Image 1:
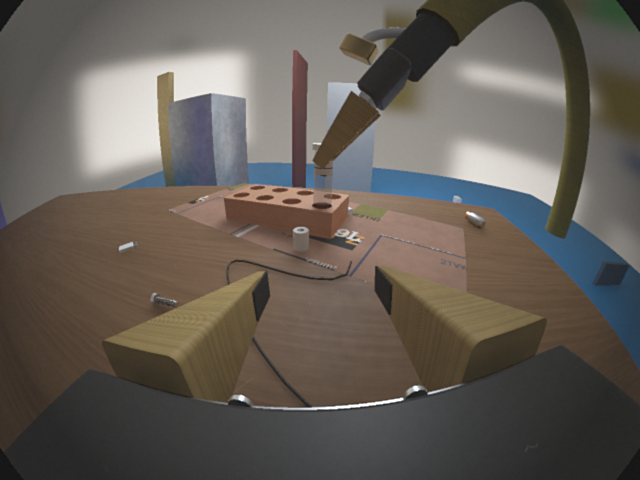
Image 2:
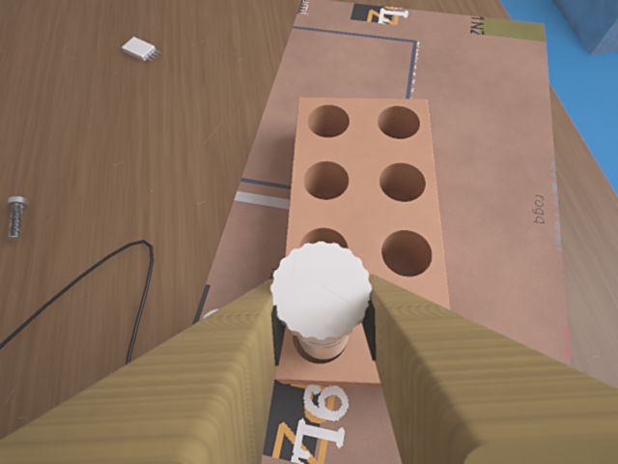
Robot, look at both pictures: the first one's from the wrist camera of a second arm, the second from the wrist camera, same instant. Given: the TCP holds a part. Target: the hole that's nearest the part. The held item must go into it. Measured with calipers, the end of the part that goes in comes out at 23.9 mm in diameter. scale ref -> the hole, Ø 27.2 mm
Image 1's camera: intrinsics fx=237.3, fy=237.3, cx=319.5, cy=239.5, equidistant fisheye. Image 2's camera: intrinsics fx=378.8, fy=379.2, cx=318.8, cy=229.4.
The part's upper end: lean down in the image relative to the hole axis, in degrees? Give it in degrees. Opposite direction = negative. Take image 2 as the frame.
0.4
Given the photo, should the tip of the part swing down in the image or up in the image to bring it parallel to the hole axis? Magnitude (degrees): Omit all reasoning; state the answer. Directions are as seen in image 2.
Down, 0.4°
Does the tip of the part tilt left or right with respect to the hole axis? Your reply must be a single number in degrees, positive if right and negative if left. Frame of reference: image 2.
-0.1
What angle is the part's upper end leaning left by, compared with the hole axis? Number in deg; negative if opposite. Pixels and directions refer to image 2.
-0.1
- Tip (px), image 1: (322, 202)
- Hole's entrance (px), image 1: (321, 205)
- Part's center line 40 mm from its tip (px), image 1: (323, 173)
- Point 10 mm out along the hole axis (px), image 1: (322, 198)
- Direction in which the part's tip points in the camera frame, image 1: [-0.03, 0.88, 0.47]
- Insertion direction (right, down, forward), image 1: [-0.02, 0.89, 0.46]
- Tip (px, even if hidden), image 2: (323, 333)
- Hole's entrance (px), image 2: (320, 334)
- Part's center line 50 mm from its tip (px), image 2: (322, 309)
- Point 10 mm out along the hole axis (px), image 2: (319, 331)
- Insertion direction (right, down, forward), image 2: [0.02, 0.43, 0.90]
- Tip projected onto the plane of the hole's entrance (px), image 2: (323, 334)
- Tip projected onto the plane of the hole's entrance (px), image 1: (322, 205)
